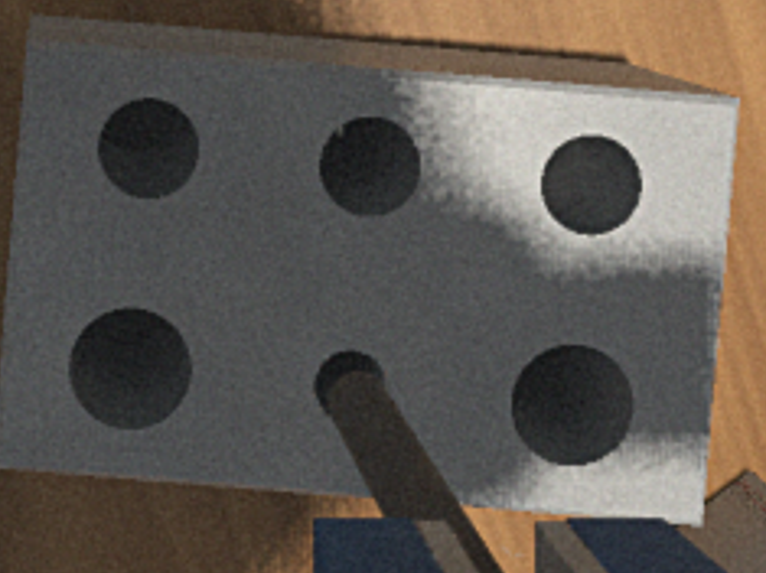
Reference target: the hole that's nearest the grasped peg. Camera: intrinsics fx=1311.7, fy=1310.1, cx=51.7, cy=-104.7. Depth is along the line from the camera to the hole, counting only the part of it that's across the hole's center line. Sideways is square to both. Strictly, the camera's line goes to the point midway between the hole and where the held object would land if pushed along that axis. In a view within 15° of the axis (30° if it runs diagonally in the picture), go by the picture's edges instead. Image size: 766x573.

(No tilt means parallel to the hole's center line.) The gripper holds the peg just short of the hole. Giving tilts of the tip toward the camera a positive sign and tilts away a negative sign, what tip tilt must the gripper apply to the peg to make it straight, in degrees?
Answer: -2°

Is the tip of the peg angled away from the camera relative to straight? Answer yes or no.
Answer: no

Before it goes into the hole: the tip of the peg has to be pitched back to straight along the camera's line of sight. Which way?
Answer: Away from the lens

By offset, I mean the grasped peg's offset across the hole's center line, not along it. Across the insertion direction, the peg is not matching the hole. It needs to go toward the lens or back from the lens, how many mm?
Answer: Back from the lens, 4.5 mm.

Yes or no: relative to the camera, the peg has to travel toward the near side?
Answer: No
